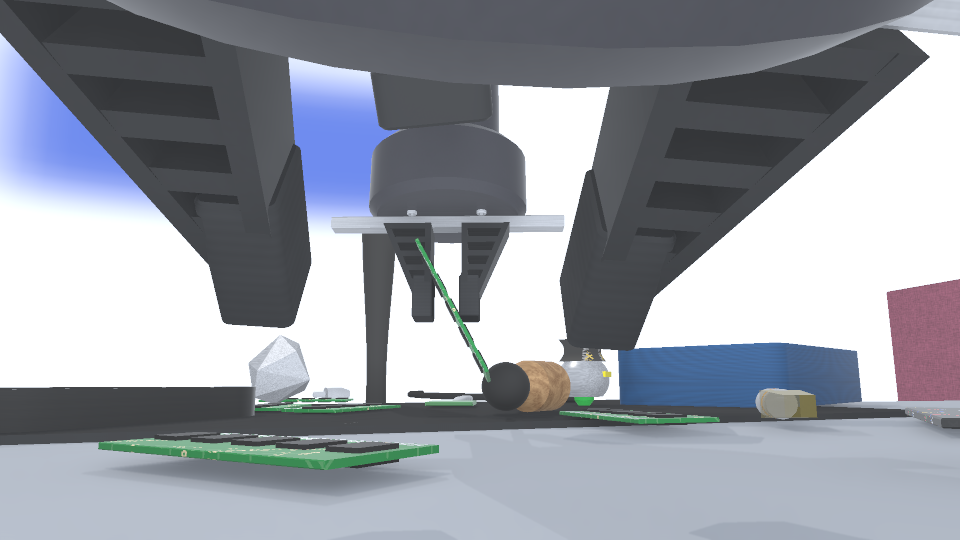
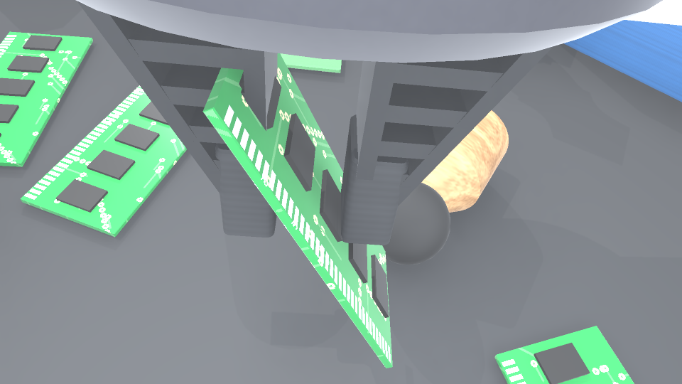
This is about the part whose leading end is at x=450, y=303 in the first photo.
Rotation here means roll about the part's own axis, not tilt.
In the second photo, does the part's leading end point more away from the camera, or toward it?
toward
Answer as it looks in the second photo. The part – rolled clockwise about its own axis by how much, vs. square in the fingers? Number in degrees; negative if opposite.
-27.9
